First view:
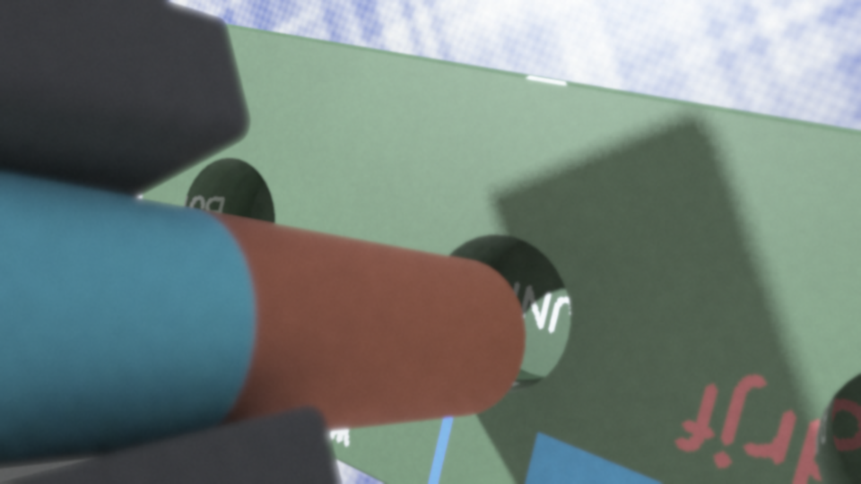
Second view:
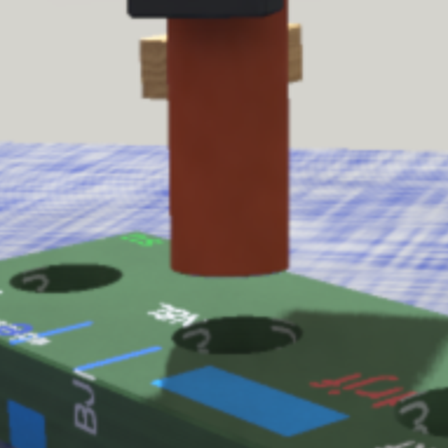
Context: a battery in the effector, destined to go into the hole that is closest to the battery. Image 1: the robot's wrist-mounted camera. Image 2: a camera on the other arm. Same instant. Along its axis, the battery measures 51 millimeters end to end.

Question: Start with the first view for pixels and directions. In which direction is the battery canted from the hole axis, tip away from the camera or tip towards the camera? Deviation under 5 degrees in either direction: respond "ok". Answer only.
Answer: ok
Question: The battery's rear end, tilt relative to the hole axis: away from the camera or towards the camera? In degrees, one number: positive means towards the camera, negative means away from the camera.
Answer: -1
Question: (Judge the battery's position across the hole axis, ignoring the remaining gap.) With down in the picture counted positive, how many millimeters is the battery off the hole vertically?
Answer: 1.6 mm
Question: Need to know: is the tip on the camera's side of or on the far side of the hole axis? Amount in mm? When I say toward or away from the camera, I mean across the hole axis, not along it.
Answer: 0.2 mm to the camera's side
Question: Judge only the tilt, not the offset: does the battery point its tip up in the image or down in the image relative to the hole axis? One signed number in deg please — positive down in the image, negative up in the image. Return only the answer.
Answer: 7
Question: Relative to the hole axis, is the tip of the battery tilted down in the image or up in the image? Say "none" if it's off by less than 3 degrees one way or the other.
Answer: Down
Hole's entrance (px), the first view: (495, 313)
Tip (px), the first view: (458, 336)
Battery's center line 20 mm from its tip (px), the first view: (310, 331)
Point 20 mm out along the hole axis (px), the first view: (382, 330)
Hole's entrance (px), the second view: (237, 334)
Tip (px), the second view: (230, 270)
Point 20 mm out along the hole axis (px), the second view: (230, 173)
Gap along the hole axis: 8.5 mm
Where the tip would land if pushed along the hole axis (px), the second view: (233, 338)
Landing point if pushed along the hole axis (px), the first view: (500, 328)
